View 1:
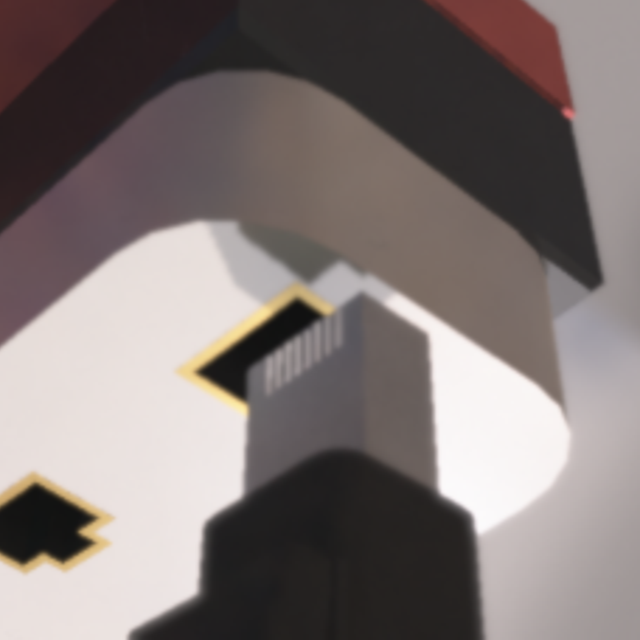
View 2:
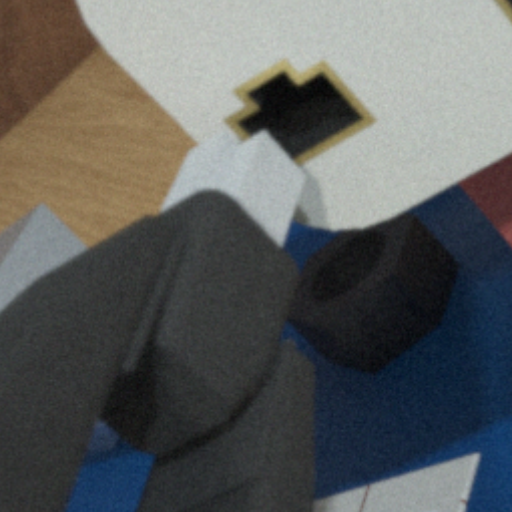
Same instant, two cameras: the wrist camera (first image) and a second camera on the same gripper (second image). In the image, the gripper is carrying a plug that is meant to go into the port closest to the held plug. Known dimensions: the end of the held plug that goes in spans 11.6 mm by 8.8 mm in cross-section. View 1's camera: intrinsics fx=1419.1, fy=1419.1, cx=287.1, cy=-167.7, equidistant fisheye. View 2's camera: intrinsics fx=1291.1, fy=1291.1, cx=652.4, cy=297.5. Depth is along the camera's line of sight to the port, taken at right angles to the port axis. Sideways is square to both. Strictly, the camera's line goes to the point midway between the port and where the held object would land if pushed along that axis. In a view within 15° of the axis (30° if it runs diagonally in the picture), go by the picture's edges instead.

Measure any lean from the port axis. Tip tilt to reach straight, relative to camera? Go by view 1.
2° away from the camera.
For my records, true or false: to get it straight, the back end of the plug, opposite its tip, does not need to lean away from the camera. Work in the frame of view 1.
True
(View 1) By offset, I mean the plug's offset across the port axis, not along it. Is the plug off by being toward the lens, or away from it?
Toward the lens, 5.8 mm.
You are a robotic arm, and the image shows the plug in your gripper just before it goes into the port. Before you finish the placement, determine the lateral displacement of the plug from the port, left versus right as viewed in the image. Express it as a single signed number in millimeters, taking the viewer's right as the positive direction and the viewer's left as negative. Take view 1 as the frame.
+4.4 mm
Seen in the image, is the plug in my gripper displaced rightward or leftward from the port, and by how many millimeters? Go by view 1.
Rightward, 4.4 mm
